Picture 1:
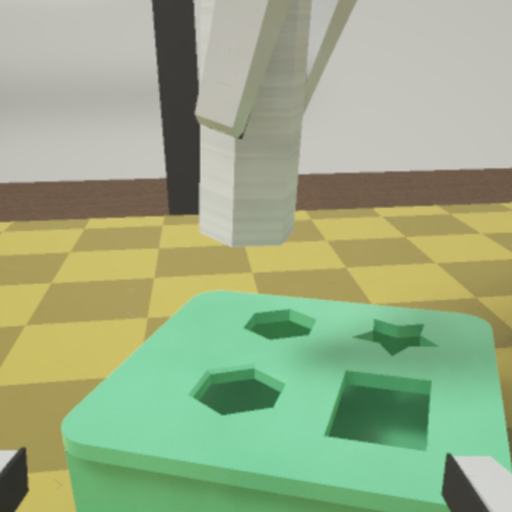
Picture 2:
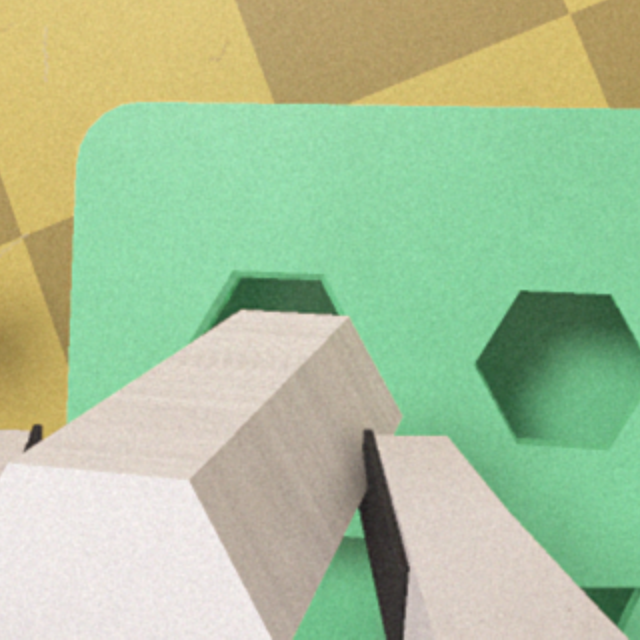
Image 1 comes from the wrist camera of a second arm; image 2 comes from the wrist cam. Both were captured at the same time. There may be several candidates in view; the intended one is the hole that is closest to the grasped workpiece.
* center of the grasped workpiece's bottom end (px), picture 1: (247, 231)
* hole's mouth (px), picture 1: (239, 387)
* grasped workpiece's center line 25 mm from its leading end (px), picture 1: (252, 129)
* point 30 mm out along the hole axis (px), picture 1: (235, 280)
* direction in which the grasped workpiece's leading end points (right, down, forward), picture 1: [-0.07, 0.89, 0.45]
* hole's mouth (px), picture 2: (275, 353)
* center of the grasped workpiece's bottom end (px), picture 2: (293, 407)
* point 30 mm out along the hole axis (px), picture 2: (224, 387)
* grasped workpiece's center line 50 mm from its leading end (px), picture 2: (117, 610)
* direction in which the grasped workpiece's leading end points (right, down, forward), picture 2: [0.23, -0.05, 0.97]
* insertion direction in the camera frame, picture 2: [0.18, 0.04, 0.98]
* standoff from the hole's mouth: 39.6 mm
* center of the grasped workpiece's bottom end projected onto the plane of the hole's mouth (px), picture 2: (344, 357)
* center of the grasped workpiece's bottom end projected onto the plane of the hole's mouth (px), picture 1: (251, 368)
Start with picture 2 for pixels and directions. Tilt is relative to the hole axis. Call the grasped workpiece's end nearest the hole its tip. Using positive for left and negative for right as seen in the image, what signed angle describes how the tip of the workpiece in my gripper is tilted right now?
-3°
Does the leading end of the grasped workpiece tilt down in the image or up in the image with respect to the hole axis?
up
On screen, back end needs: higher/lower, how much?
Higher, 5°
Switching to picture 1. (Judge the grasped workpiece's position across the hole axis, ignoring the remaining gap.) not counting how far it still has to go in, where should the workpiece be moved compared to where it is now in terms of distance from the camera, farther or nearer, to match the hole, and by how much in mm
nearer, 9.6 mm
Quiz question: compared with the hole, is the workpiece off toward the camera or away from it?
Away from it
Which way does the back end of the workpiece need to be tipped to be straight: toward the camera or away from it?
The back end needs to be tipped away from the camera.
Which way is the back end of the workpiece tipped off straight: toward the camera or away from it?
The back end is tipped toward the camera.
